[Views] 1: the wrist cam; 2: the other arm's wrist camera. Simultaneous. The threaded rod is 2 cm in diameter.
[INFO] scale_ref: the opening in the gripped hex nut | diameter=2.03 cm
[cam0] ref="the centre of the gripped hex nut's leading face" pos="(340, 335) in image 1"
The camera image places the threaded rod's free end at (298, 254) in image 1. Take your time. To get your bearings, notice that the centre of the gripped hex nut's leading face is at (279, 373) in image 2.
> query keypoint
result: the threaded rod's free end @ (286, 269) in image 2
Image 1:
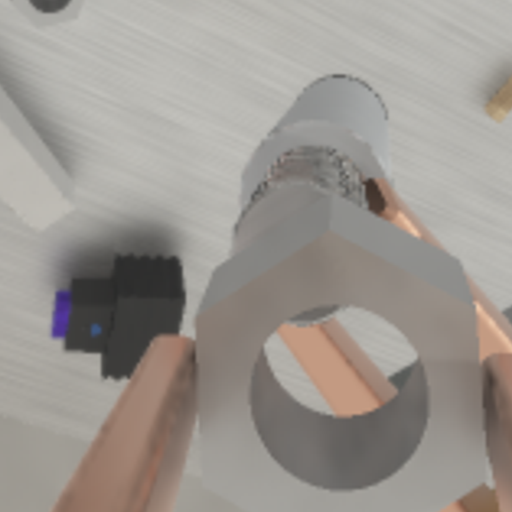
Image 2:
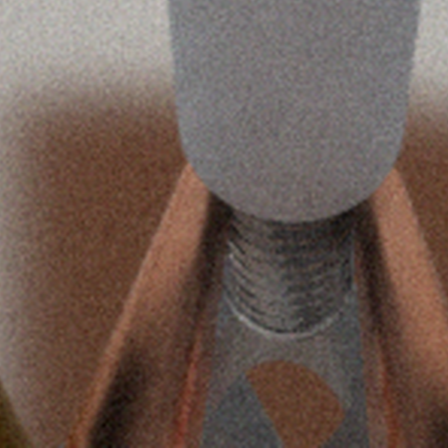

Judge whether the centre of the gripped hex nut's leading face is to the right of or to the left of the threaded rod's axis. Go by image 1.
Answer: Right

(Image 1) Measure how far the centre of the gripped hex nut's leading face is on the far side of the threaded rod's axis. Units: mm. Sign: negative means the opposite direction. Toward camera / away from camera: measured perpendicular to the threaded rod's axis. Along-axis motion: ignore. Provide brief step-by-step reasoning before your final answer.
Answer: Image 1: leading end at (340, 335), threaded rod at (298, 254)
Image 2: leading end at (279, 373), threaded rod at (286, 269)
Let g be the gap along the axis, d the offset away from image 1's camera, and s the offset to the right in image 1
s ≈ 7.7 mm
In image 1 it looks 7.5 mm out along the axis: 0.25 g + 0.96 d - 0.1 s = 7.5
In image 2 it looks 12.4 mm out along the axis: 0.45 g + 0.63 d + 0.63 s = 12.4
Solving: g = 7.4 mm, d = 6.7 mm
=> +6.7
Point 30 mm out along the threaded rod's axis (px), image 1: (275, 324)
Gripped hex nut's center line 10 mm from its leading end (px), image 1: (339, 369)
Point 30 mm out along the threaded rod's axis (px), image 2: (284, 366)
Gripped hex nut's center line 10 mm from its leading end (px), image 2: (279, 410)
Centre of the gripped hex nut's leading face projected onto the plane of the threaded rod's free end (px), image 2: (279, 348)
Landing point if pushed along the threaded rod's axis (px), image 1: (342, 318)
